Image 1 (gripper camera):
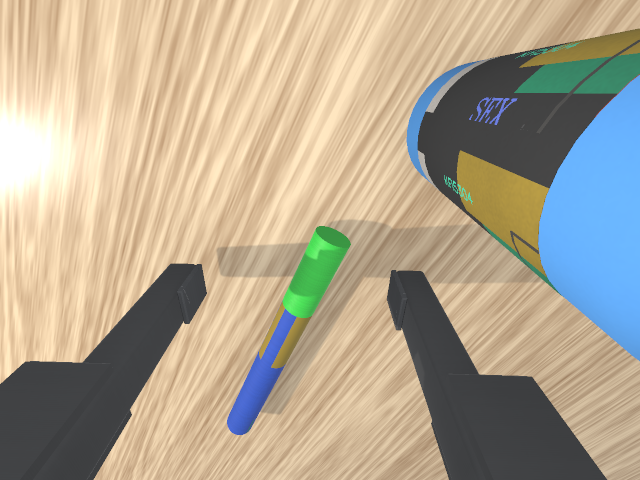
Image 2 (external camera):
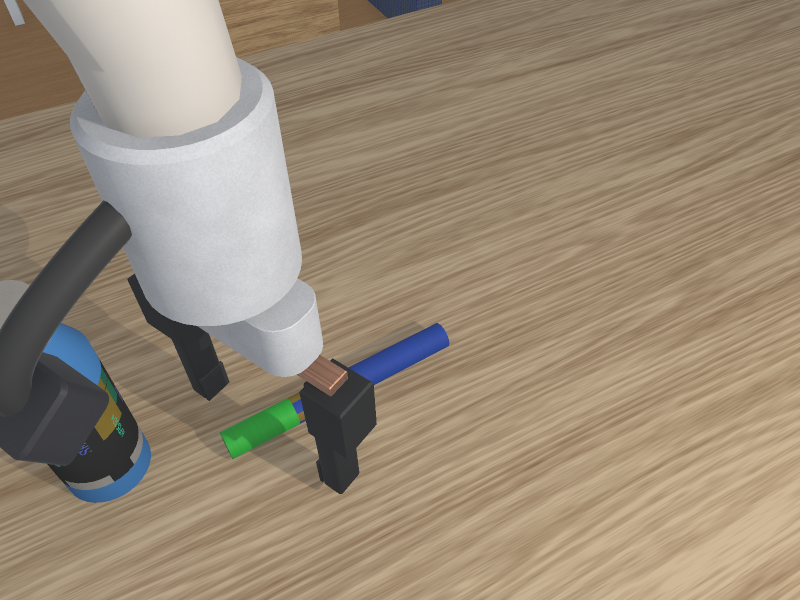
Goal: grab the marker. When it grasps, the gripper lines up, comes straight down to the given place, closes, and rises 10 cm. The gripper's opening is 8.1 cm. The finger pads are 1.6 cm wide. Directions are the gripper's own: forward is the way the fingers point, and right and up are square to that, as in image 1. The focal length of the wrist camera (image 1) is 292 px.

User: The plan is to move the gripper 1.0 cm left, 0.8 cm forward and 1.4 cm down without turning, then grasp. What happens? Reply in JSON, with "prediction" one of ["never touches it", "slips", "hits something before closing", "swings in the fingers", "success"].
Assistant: {"prediction": "success"}

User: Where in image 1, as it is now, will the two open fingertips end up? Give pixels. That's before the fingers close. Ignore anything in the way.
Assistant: (195, 292) and (361, 297)
